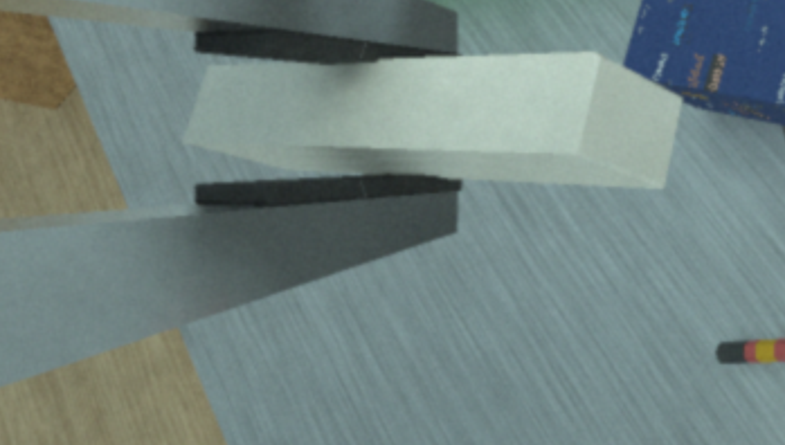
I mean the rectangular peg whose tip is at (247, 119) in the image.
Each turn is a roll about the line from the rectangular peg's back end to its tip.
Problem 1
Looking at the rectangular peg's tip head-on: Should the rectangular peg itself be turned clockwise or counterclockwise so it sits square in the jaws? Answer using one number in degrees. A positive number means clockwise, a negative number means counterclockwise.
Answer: 17
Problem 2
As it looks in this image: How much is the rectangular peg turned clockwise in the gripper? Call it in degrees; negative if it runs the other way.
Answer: 17
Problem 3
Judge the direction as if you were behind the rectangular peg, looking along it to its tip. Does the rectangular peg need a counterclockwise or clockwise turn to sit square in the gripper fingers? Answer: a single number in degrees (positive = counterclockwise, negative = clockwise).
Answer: 17
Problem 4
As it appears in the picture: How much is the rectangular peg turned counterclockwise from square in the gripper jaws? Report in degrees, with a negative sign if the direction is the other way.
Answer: -17
